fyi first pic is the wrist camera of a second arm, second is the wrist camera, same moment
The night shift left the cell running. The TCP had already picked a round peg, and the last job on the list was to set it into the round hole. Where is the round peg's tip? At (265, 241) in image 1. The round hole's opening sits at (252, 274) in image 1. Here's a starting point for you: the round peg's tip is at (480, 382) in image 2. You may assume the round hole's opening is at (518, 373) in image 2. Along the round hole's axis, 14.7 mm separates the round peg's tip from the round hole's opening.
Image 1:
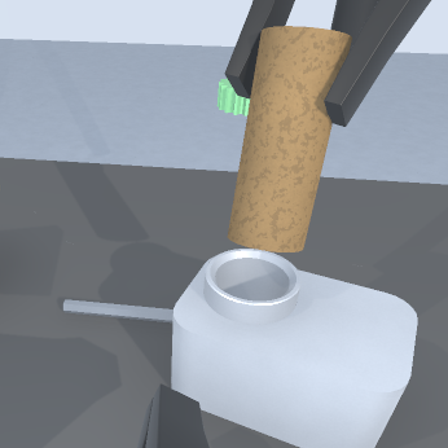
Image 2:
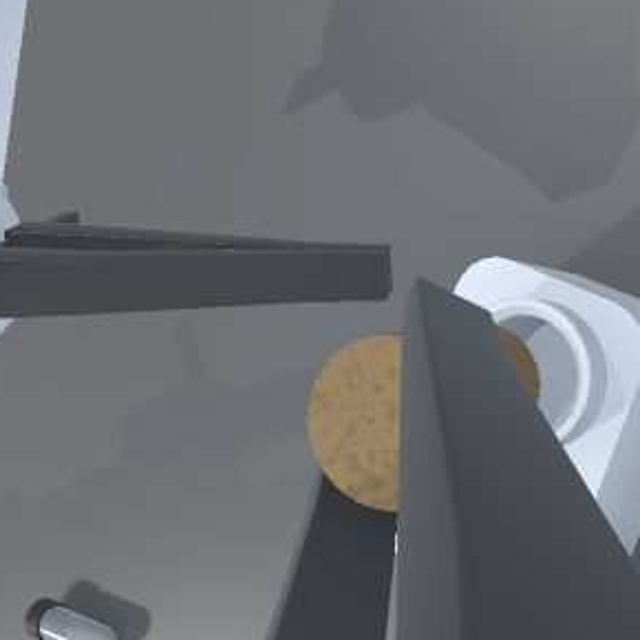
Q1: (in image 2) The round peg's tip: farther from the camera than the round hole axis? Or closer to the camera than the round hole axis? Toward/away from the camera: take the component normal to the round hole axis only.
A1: Farther
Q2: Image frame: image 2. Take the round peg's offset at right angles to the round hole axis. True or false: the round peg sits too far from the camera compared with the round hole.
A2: True
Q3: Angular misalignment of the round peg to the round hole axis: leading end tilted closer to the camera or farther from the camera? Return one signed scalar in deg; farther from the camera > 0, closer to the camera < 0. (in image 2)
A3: 18.2
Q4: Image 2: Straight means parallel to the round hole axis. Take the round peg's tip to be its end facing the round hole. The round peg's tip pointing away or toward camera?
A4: away
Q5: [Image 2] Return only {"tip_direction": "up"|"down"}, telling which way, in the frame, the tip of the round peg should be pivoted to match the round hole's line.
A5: {"tip_direction": "down"}
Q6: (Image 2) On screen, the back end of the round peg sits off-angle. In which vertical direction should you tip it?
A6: Up
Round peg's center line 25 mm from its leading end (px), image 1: (280, 166)
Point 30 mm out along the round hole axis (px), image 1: (265, 199)
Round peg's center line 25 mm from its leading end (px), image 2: (450, 395)
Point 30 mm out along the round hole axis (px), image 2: (446, 372)
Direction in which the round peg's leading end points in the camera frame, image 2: [0.34, 0.08, 0.94]
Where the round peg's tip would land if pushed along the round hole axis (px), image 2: (513, 382)
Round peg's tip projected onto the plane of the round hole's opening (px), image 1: (259, 276)
